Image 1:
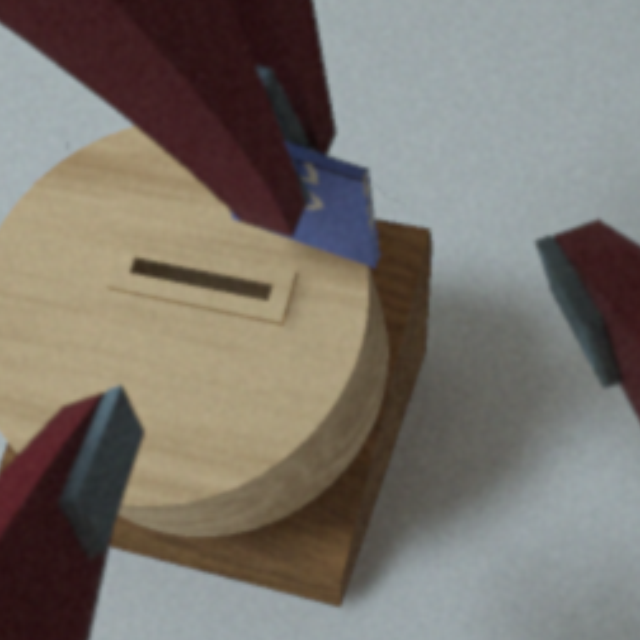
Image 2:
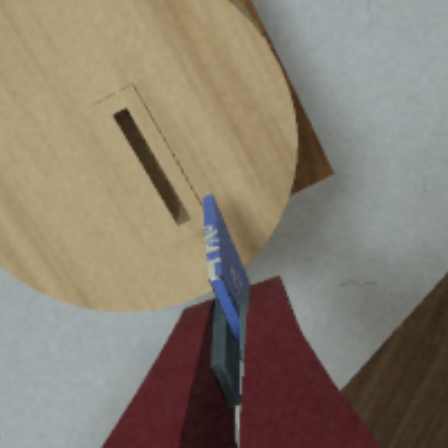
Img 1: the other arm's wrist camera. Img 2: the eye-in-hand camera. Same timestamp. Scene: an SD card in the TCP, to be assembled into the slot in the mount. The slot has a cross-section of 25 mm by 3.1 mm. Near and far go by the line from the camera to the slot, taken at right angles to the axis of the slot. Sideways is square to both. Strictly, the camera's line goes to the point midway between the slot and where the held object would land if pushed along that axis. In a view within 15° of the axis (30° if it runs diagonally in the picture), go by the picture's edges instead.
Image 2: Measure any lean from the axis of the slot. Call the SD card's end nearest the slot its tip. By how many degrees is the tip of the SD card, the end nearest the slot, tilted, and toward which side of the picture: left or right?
2° to the left
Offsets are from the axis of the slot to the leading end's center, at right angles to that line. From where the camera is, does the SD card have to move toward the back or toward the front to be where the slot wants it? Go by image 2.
front
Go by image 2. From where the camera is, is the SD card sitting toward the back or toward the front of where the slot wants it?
back
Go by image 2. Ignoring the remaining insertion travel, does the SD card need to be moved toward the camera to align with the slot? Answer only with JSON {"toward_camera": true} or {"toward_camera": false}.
{"toward_camera": true}
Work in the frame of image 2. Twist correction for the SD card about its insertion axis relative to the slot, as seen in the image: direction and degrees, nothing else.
counterclockwise 7°
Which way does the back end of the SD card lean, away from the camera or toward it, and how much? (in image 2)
Away from the camera, 3 degrees.
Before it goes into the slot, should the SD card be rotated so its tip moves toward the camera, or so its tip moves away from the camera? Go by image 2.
It should be rotated so its tip moves away from the camera.
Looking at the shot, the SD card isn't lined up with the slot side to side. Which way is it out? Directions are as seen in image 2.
Right
